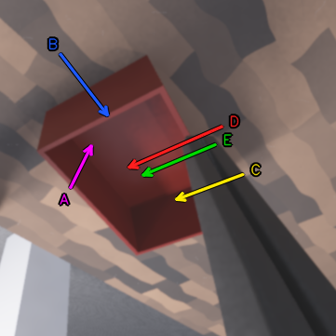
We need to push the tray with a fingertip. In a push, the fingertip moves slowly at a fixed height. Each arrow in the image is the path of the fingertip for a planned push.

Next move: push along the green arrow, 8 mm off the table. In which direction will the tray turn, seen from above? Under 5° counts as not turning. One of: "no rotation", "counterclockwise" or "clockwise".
clockwise

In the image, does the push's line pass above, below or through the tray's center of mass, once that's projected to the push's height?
Below it

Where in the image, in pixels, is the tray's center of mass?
(139, 161)

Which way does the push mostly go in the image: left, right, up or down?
left

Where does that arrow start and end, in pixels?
From (215, 144) to (143, 174)
